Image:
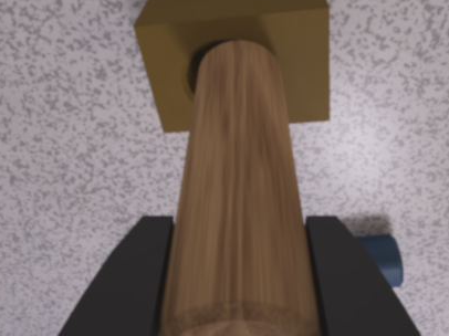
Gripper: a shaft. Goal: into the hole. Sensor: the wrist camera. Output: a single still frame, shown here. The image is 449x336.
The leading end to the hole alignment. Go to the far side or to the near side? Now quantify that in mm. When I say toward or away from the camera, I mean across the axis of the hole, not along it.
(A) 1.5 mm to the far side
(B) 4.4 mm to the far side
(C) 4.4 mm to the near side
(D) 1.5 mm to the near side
B

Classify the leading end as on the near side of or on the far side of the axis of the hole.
Near side

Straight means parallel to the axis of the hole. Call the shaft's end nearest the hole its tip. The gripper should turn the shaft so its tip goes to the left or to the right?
So the tip goes to the right.

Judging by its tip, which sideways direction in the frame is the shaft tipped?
Left

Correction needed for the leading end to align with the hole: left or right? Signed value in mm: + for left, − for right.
4.1

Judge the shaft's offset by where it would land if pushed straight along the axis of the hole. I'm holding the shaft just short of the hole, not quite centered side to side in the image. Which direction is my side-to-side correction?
Leftward.

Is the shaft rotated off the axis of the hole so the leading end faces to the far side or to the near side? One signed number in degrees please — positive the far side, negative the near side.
-1

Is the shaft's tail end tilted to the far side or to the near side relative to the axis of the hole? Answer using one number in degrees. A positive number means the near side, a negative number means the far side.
-1

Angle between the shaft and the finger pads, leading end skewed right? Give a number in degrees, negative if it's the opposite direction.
0

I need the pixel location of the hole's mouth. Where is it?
(227,80)

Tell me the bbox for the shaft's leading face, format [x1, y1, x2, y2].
[204, 42, 274, 101]

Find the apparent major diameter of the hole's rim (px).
84 px

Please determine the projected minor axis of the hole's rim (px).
69 px

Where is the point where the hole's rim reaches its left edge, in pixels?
(185,77)

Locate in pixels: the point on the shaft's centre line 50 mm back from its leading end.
(239,183)

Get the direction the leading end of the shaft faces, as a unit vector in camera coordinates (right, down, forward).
[0.00, -0.53, 0.85]

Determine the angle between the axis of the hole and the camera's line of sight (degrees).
34 degrees

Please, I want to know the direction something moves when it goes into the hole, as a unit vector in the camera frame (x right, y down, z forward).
[0.03, -0.52, 0.85]

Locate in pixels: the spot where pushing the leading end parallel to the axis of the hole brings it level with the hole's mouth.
(239,71)
